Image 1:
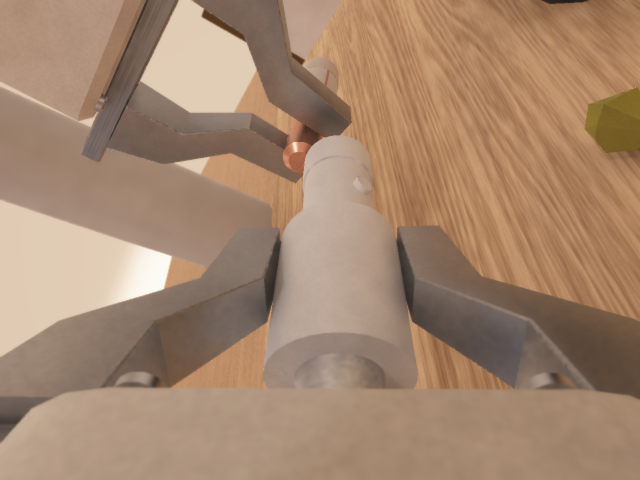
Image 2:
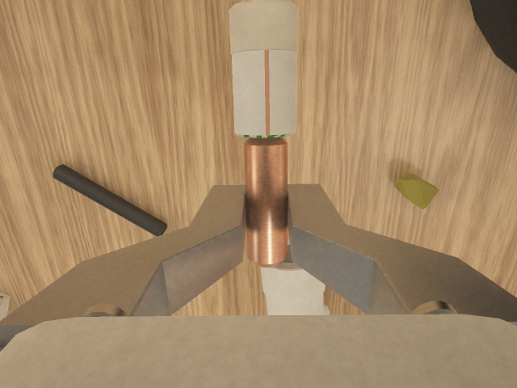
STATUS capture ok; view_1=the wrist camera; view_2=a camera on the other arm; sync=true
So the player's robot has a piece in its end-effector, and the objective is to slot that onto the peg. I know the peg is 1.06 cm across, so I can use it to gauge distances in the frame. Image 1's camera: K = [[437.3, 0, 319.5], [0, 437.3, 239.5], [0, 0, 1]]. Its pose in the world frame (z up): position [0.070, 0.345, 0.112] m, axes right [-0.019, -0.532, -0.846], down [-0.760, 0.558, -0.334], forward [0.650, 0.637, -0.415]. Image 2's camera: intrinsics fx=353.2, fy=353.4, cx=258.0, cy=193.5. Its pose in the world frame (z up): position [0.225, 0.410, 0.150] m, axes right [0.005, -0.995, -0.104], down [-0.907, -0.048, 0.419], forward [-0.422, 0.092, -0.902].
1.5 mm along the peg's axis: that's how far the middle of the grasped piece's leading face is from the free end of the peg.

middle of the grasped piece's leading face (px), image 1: [337, 165]
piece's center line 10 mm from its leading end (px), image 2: [293, 283]

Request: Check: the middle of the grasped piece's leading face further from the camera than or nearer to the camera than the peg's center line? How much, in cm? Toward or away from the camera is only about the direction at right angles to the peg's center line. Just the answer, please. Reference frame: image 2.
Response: further, 0.86 cm
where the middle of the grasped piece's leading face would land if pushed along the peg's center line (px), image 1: [338, 162]
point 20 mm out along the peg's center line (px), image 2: [268, 326]
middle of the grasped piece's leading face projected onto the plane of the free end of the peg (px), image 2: [291, 248]

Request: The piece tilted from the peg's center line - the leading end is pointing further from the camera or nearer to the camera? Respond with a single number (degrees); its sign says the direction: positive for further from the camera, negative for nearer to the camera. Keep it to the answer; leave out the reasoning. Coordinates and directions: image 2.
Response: -2

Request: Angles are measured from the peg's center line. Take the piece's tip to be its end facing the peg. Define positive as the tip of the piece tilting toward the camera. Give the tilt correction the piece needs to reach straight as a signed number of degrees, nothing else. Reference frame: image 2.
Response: -2
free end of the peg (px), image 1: [300, 161]

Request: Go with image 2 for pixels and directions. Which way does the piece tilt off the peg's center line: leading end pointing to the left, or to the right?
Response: left

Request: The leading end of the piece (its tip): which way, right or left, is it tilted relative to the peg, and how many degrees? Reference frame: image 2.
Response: Left, 4°
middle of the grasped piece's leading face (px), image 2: [291, 253]
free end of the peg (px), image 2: [267, 261]
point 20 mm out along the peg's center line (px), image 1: [290, 204]
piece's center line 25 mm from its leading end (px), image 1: [338, 219]

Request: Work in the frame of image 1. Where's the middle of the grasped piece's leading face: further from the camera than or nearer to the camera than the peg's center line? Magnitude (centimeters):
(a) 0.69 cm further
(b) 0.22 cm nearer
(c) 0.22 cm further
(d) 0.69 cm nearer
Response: b
